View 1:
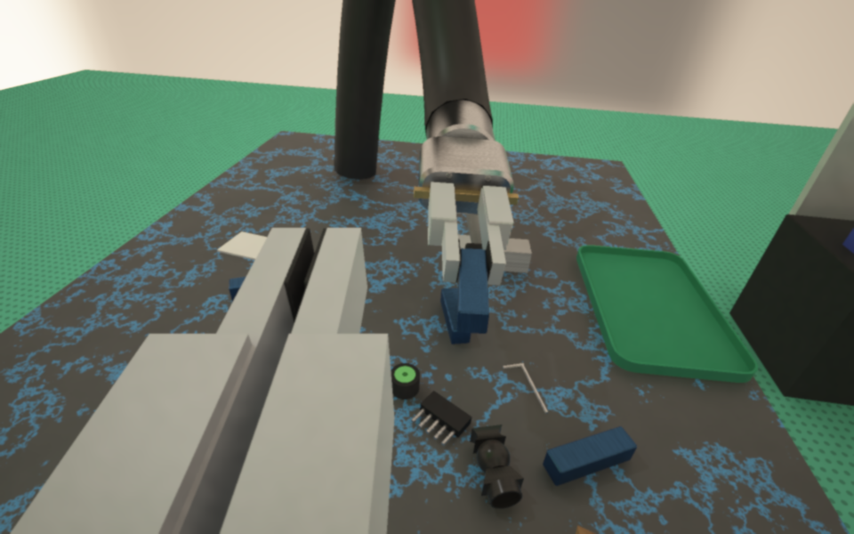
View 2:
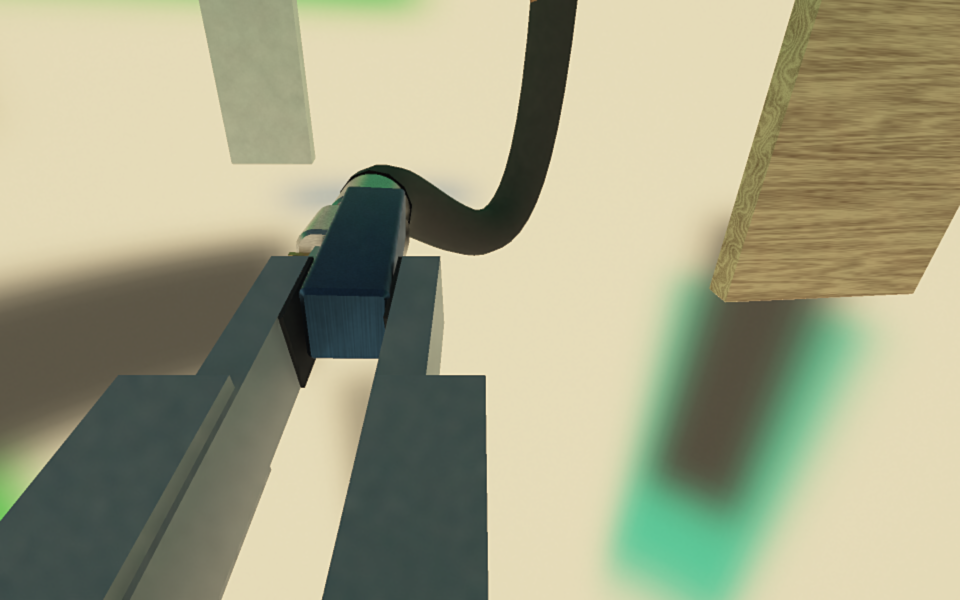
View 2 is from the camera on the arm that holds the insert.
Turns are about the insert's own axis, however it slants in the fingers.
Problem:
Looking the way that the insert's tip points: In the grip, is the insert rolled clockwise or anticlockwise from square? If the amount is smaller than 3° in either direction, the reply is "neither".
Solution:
clockwise
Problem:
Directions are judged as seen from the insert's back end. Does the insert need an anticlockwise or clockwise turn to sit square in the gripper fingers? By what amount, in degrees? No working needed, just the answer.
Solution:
4° anticlockwise
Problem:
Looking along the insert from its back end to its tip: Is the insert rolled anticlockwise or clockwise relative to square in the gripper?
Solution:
clockwise
